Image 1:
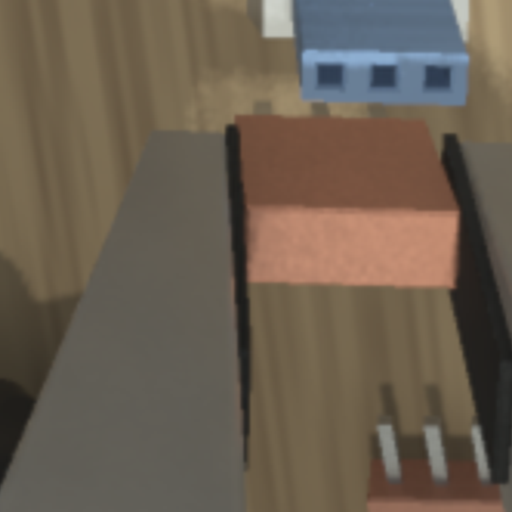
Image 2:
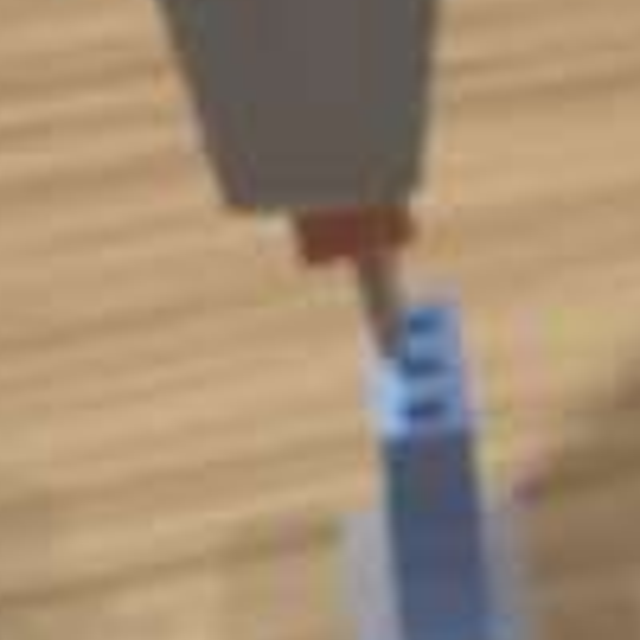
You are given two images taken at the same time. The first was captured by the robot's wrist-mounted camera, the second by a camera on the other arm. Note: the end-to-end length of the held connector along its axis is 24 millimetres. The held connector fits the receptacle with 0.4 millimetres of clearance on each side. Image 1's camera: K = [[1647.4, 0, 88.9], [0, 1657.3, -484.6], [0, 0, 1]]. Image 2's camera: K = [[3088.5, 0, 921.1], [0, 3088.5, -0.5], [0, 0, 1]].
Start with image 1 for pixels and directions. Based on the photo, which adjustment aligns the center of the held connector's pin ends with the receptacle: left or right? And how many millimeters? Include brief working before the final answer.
Leading end at (318, 110), receptacle at (384, 77)
Gap along the axis ≈ 7.5 mm
Pushed straight in, it lands at (312, 63)
Its miss has a component of 68.4 px left
Scale that way ≈ 10.58 px/mm
Offset = 68.4 / 10.58 = 6.5 mm
Final answer: 6.5 mm right
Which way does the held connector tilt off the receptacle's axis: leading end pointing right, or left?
Left
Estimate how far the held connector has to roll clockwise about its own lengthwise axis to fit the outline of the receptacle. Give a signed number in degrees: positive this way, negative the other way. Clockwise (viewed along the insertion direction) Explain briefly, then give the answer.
Across its leading end, its midline runs from (254, 108) to (383, 111)
Matched to the receptacle, that would run from (254, 109) to (383, 111)
So it's rolled about 1° clockwise
Final answer: -1
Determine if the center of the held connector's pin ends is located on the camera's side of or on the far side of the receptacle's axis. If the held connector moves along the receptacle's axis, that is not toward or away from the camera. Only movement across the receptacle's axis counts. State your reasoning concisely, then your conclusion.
Image 1: leading end at (318, 110), receptacle at (384, 77)
Image 2: leading end at (390, 311), receptacle at (418, 363)
Let g be the gap along the axis, d the offset away from image 1's camera, and s the offset to the right in image 1
s ≈ -6.5 mm
In image 1 it looks 1.8 mm out along the axis: 0.55 g + 0.84 d + 0.03 s = 1.8
In image 2 it looks 3.1 mm out along the axis: 0.87 g + 0.1 d + 0.49 s = 3.1
Solving: g = 7.5 mm, d = -2.5 mm
Final answer: Camera's side
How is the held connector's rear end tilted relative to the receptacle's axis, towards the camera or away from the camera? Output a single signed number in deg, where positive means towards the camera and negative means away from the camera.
9
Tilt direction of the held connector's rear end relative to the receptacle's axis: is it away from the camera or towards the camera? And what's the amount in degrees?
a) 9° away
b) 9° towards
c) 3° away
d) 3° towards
b
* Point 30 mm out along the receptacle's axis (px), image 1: (430, 301)
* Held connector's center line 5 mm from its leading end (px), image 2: (368, 233)
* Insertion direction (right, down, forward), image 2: [0.01, 0.91, 0.40]
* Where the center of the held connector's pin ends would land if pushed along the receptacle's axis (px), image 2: (401, 426)
